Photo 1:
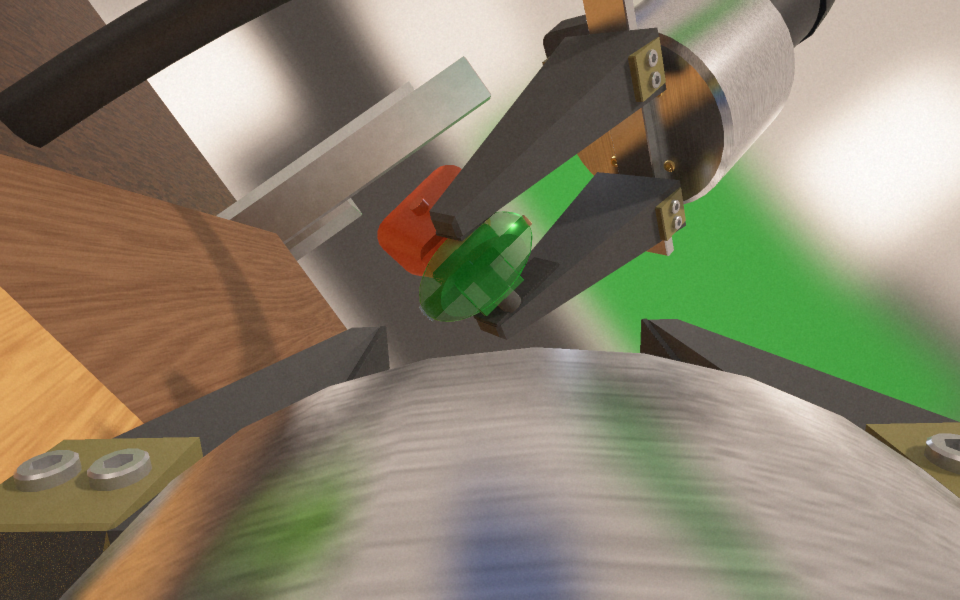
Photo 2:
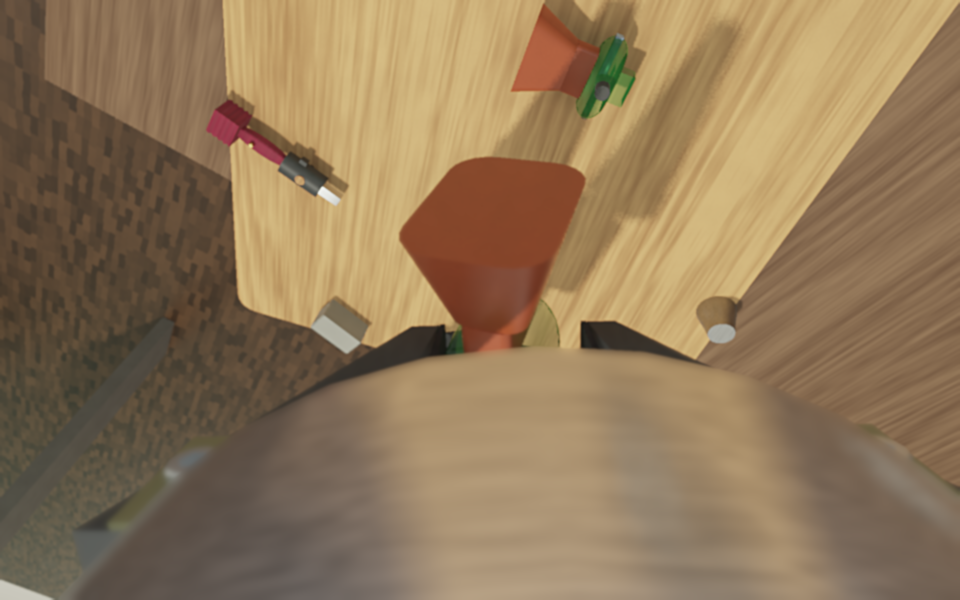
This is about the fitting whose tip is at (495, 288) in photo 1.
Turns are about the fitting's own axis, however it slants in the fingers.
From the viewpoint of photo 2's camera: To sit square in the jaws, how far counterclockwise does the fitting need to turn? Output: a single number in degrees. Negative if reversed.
18.0
